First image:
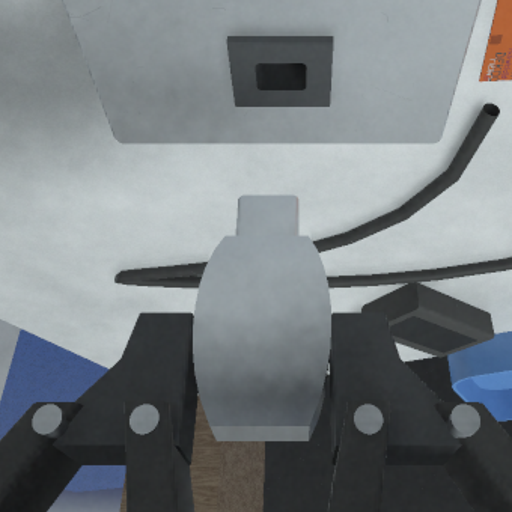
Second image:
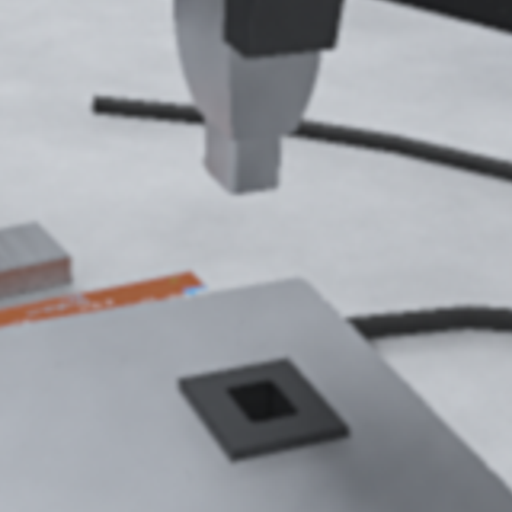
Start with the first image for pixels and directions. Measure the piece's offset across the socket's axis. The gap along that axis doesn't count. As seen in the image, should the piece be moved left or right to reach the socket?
Right
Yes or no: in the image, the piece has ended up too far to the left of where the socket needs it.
Yes
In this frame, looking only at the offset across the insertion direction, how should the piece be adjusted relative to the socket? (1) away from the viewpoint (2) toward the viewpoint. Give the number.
1
